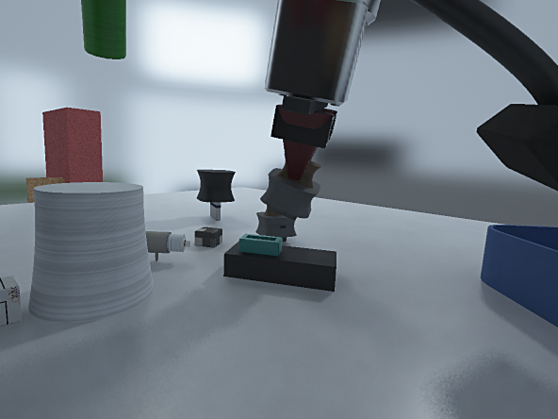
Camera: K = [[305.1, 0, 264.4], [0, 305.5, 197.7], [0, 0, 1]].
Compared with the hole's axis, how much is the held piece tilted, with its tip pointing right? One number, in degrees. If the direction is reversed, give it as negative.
-15
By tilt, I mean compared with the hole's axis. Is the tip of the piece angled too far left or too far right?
Too far left
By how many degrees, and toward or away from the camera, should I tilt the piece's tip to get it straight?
14 degrees, toward the camera.
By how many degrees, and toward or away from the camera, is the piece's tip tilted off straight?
14 degrees, away from the camera.
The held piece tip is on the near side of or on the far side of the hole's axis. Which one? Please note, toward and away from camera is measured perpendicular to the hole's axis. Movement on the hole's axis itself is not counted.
Far side
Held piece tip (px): (282, 213)
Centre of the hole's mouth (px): (261, 237)
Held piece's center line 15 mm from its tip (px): (290, 193)
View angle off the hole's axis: 74°
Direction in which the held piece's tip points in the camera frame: [-0.29, 0.88, 0.38]
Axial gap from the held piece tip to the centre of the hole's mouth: 15.1 mm
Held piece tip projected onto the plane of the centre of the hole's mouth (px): (281, 235)
